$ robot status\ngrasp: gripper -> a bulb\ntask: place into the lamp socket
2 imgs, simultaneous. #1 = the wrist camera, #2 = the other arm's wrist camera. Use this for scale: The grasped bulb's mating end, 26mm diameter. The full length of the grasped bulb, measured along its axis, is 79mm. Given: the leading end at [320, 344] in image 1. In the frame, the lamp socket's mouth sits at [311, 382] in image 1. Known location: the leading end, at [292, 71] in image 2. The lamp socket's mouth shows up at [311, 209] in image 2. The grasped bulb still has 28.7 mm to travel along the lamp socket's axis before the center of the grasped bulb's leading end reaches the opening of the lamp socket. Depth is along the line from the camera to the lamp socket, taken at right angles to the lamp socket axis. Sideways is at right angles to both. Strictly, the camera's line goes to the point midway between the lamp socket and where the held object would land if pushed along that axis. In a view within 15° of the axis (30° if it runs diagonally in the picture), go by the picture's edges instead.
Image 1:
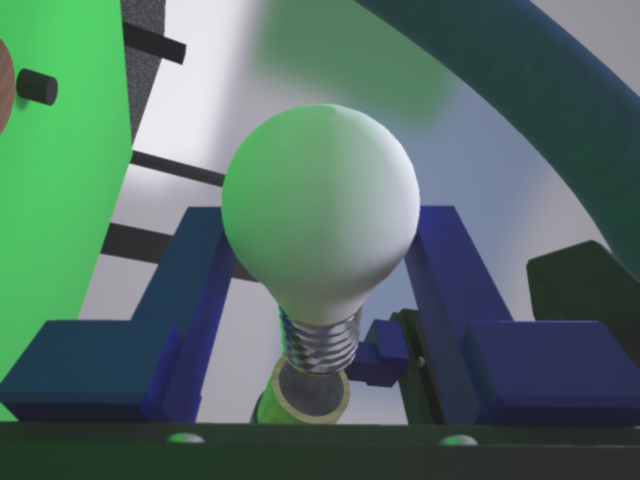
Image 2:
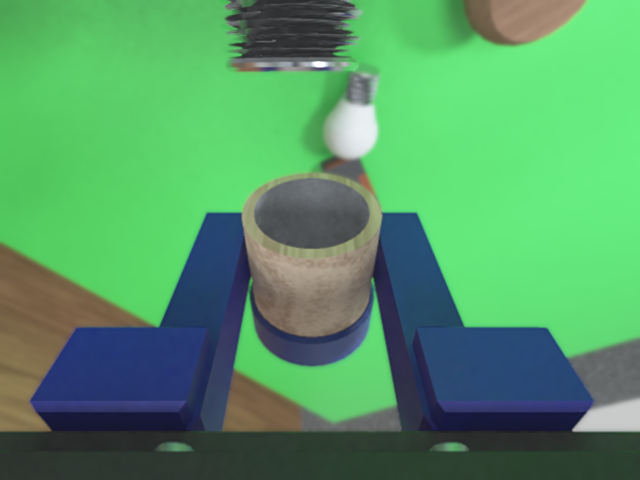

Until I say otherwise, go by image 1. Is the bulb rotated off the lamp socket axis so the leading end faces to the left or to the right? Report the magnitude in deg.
right, 16°
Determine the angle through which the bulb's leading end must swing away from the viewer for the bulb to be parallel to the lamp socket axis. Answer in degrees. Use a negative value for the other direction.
-8
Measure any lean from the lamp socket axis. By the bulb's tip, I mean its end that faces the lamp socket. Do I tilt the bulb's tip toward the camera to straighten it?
Yes.
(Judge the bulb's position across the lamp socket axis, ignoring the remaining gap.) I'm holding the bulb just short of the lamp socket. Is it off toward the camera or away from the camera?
It's off toward the camera.
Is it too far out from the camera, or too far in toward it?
Too far in toward the camera, 6 mm.
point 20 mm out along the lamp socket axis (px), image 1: [327, 352]
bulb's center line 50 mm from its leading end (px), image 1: [319, 223]
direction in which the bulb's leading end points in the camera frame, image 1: [0.01, 0.79, 0.61]
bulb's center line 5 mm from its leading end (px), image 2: [291, 41]
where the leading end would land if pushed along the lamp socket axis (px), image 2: [296, 195]
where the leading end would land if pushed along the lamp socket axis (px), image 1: [297, 389]
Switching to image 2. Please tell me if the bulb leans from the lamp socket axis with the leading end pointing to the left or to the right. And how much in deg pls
0°
